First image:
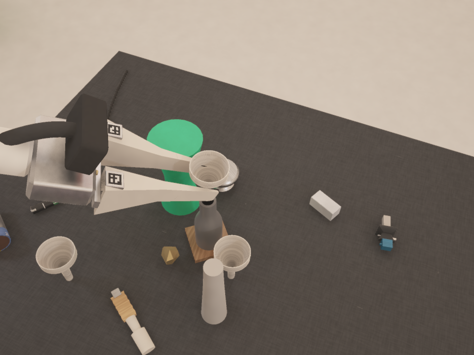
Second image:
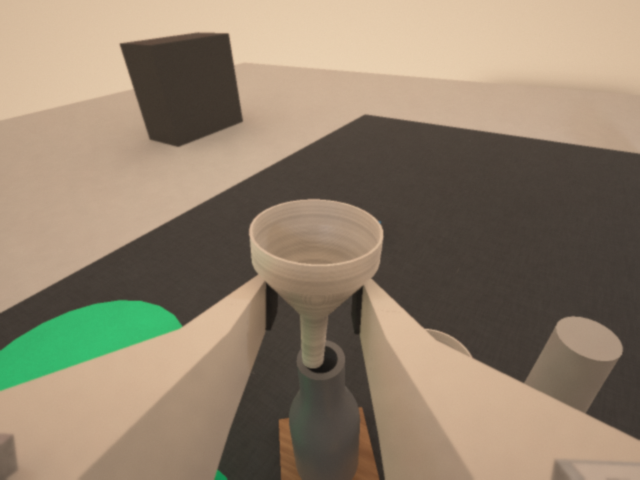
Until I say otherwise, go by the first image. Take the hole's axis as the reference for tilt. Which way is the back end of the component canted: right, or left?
It's canted right.
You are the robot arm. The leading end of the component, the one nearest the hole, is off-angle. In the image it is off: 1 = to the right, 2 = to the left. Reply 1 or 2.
2
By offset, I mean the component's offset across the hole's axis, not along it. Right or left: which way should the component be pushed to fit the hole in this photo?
It should be pushed to the right.
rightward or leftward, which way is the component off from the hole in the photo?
leftward
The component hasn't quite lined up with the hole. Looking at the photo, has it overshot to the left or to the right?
It has overshot to the left.
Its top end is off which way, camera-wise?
Toward the camera.
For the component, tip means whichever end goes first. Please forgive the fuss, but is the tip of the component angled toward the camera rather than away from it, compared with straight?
No
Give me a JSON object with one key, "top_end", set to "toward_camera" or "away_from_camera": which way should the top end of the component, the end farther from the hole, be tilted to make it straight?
{"top_end": "away_from_camera"}
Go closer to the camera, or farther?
Closer.
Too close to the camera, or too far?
Too far.
